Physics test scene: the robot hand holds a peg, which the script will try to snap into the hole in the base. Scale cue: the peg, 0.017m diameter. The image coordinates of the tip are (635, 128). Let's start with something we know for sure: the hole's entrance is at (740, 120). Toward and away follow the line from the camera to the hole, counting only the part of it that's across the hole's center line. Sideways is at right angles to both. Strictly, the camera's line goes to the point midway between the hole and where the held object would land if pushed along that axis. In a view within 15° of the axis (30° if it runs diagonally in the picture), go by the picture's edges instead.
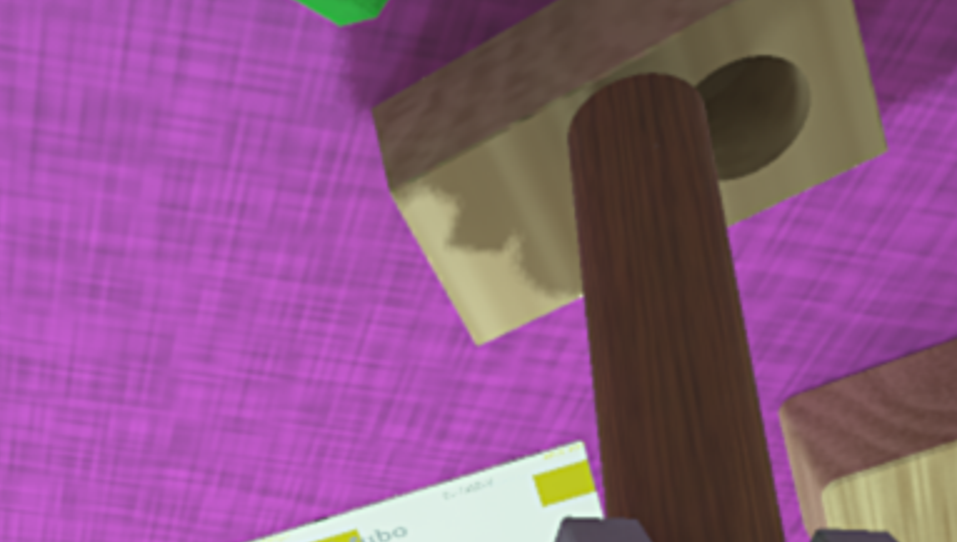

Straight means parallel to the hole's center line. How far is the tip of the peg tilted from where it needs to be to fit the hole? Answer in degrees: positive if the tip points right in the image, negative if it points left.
+12°

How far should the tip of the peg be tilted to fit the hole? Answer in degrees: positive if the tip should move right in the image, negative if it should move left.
-12°

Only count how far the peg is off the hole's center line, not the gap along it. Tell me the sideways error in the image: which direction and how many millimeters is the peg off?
Left, 10.9 mm

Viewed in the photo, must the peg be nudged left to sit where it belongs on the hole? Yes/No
No

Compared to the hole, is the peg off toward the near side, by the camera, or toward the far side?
Toward the near side, 10.3 mm.

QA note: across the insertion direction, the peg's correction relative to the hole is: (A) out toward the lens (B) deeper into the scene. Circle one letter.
B

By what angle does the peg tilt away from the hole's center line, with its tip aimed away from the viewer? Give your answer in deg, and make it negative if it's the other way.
-7

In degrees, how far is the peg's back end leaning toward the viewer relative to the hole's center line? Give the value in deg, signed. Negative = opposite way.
-7
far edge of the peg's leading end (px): (662, 168)
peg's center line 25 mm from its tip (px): (655, 268)
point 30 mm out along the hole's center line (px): (819, 241)
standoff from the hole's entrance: 3.4 mm
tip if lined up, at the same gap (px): (747, 132)
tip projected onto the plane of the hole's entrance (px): (628, 116)
